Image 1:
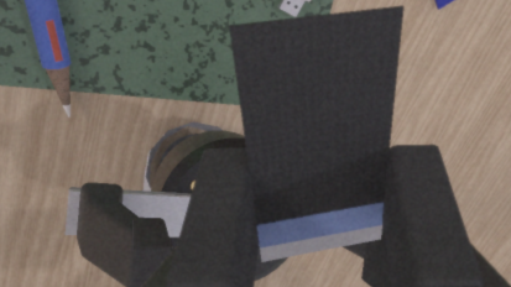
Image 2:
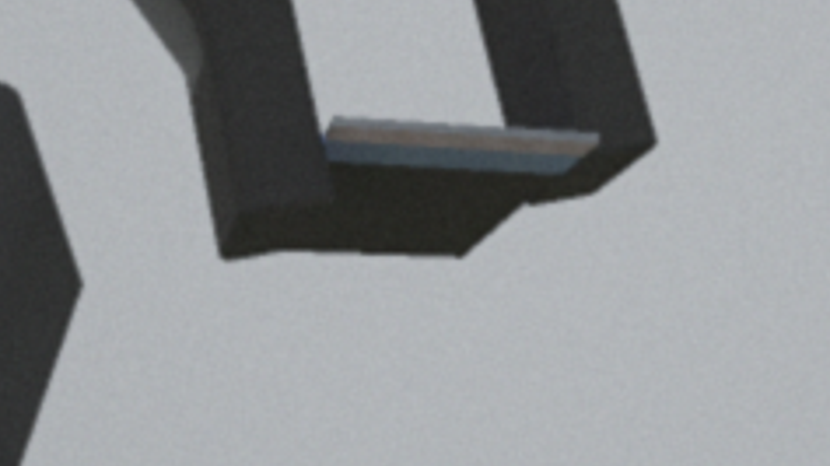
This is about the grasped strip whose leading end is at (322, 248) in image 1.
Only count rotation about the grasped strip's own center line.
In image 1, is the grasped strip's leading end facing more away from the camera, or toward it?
away
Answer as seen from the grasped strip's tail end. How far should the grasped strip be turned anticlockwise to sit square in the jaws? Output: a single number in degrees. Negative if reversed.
-13
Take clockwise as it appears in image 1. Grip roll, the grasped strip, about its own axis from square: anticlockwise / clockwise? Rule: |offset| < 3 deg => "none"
anticlockwise
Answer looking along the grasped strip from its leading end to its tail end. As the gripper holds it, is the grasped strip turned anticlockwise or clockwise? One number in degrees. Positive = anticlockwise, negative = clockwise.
-13
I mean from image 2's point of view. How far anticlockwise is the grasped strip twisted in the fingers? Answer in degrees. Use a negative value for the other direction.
-13
